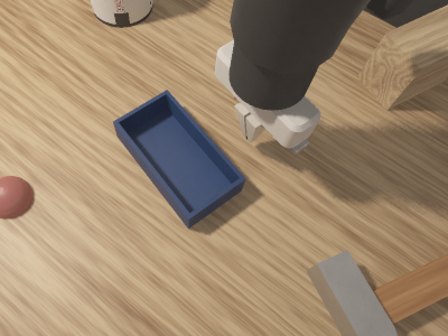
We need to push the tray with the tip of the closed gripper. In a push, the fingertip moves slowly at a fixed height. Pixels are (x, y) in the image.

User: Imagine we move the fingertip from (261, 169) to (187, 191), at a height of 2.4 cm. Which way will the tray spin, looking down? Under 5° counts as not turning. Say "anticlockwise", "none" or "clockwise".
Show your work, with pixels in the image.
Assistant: In the image, it goes mostly left.
The center of mass is at (177, 158). Projected to the push's height, it's at (177, 151).
The push's line passes below the center of mass.
Pushing left, below the center of mass, turns it clockwise.
Answer: clockwise
